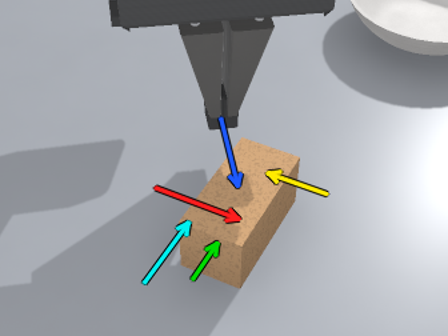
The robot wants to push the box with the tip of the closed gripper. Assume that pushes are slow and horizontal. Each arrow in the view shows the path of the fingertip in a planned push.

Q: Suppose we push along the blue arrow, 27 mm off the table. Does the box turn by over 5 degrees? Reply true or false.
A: true
